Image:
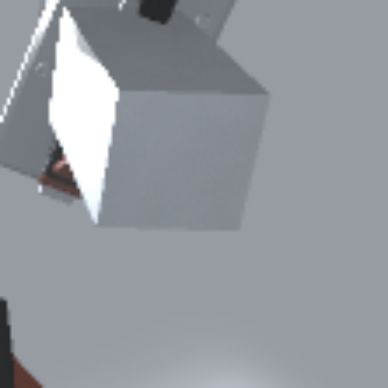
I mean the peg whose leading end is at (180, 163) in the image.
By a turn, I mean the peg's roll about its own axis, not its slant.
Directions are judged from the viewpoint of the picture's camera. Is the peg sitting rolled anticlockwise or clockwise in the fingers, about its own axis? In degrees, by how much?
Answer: anticlockwise, 16 degrees
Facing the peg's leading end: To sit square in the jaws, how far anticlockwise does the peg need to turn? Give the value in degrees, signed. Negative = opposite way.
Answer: -16
